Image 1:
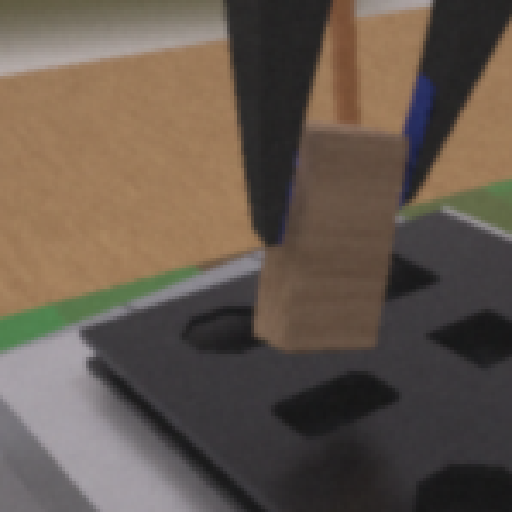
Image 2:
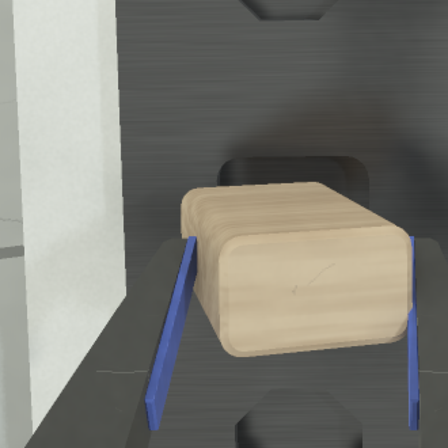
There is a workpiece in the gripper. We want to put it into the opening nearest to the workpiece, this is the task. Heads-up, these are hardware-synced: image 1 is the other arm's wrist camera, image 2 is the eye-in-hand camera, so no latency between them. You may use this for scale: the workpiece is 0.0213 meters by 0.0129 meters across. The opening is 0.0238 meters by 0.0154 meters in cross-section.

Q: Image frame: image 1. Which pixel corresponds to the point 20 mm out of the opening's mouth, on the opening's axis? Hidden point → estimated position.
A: (330, 311)

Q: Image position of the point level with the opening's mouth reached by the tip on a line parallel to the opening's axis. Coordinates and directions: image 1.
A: (319, 409)

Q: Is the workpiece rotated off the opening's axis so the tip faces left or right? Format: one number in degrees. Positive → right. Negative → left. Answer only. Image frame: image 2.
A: -17.3

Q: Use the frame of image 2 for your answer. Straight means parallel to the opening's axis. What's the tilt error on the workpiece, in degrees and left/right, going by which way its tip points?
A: 17.3° left

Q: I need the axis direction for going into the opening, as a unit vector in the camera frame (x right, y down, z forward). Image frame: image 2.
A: [0.00, -0.09, 1.00]

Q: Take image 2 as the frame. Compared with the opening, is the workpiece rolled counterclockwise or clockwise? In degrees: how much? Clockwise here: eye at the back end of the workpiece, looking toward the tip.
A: 0.8° clockwise

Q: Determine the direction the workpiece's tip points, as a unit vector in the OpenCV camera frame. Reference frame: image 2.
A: [-0.29, -0.01, 0.96]

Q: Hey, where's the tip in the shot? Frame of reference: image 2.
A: (256, 229)

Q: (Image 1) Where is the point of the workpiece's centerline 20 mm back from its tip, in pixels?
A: (330, 236)

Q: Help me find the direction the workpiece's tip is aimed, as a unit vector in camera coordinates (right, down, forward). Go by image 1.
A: [-0.16, 0.94, 0.29]

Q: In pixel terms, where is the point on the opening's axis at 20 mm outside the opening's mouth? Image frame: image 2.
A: (279, 239)

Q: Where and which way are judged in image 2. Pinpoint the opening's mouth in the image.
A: (293, 205)

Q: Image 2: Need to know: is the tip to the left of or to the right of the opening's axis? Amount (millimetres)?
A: 3.9 mm left

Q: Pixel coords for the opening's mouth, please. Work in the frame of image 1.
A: (336, 402)

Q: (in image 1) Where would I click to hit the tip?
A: (314, 342)

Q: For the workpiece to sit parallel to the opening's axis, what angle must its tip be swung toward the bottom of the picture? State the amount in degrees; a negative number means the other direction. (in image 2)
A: -4.6

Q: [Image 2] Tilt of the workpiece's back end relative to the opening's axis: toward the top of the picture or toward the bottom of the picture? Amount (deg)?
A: 4.6° up

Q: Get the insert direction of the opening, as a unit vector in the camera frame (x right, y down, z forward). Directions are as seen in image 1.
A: [0.03, 0.85, 0.52]

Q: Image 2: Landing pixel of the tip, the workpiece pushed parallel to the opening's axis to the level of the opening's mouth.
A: (268, 204)

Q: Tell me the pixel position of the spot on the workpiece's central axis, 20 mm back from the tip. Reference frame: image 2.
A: (284, 256)

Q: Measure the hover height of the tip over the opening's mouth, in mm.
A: 14.8

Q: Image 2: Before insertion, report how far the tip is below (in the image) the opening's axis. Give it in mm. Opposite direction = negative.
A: -0.1

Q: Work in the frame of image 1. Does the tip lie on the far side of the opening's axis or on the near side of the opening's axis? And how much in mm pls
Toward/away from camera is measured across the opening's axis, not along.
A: 2.0 mm to the near side

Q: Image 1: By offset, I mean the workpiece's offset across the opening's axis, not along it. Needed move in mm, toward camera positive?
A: -2.0 mm
